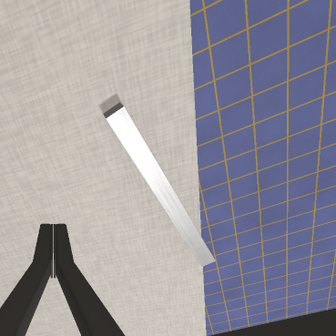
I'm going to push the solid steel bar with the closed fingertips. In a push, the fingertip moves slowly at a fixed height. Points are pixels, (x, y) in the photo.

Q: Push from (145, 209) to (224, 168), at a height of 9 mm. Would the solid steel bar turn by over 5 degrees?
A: Yes.
